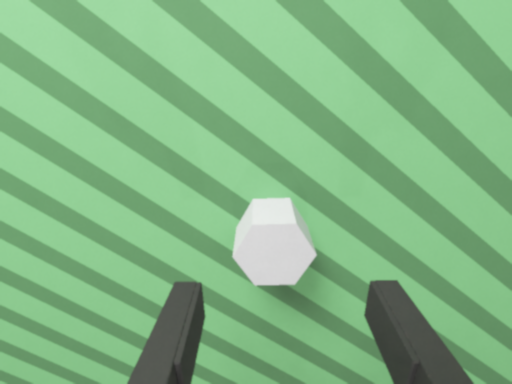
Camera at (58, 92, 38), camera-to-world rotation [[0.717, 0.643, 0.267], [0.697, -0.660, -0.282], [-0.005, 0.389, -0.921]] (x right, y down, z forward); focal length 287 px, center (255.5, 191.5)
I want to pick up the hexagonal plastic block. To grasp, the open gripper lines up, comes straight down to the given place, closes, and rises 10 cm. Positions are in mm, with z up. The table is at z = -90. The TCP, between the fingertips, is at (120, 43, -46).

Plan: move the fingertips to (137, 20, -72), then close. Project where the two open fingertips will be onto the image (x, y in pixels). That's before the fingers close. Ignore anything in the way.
(209, 306) and (332, 305)

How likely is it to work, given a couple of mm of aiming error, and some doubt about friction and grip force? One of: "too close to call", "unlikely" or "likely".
unlikely

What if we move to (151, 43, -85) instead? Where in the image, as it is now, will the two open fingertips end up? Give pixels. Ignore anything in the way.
(261, 277) and (377, 276)

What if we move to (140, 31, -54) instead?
(224, 324) and (365, 323)

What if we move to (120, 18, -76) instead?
(181, 282) and (304, 281)

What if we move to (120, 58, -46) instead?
(231, 275) and (401, 274)
